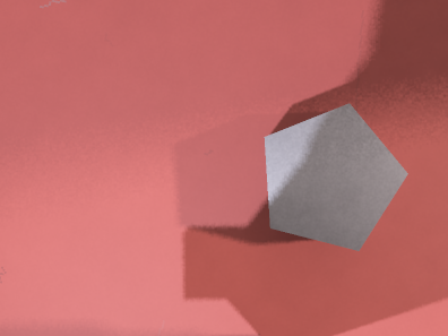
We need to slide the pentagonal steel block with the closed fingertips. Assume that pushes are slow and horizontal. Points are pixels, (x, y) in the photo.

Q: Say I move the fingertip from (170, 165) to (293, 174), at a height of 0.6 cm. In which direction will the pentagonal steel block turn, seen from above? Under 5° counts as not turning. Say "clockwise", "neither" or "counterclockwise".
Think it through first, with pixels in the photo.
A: In the photo, it goes mostly right.
The center of mass is at (325, 176).
The push's line passes through the center of mass.
Pushing right, through the center of mass, slides it with almost no turn.
Answer: neither
